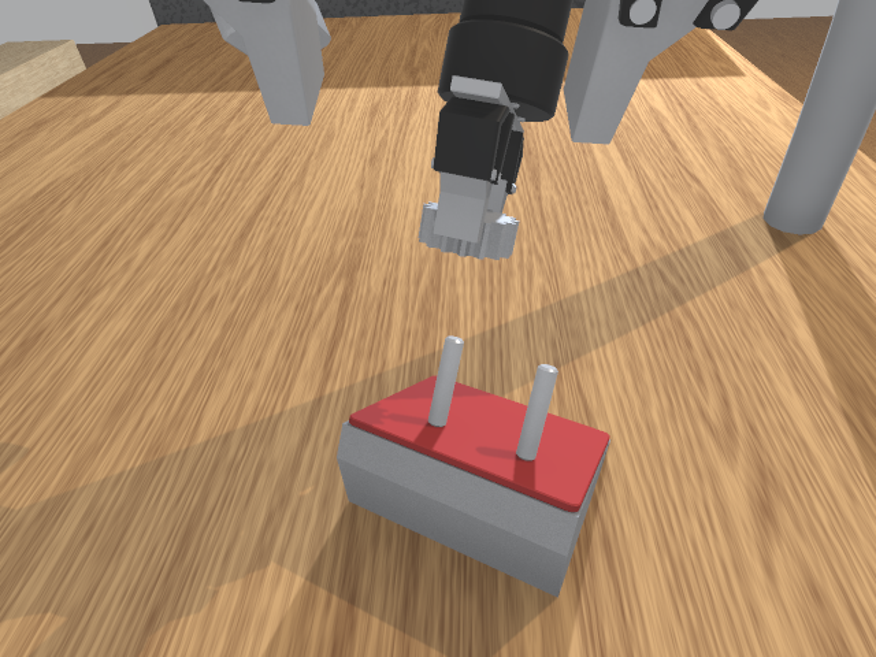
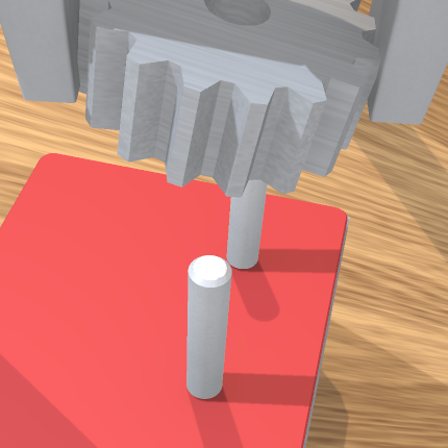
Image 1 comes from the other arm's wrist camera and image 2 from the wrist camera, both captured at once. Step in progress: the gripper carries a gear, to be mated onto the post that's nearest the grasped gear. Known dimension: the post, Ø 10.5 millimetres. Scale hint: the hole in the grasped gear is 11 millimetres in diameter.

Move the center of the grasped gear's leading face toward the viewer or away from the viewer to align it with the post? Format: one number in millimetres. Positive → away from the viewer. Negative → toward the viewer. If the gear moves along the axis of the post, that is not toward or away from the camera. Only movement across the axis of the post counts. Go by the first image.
-1.1
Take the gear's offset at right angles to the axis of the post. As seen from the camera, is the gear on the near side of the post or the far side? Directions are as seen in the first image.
far
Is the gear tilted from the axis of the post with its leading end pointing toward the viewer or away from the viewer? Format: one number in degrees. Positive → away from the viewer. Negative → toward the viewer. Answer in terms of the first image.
8
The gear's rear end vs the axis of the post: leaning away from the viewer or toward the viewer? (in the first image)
toward
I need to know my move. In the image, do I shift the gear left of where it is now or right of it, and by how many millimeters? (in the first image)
Right of it, 5.1 mm
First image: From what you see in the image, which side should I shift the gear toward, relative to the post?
The right
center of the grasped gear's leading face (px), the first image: [465, 246]
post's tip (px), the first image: [455, 338]
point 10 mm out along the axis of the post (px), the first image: [458, 320]
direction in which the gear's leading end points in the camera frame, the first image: [-0.16, 0.92, 0.35]
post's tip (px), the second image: [210, 267]
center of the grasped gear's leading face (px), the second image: [217, 99]
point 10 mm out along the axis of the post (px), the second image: [211, 237]
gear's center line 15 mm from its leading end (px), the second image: [234, 22]
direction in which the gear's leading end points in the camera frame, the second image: [-0.19, 0.56, 0.81]
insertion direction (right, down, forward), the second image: [-0.04, 0.57, 0.82]
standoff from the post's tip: 49.6 mm
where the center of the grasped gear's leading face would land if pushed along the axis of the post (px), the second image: [208, 283]
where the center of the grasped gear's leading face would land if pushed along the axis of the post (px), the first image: [446, 335]
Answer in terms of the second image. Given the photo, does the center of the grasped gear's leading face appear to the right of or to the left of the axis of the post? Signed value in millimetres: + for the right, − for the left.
-0.3
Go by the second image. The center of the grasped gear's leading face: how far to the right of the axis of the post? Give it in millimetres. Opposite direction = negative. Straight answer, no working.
-0.3
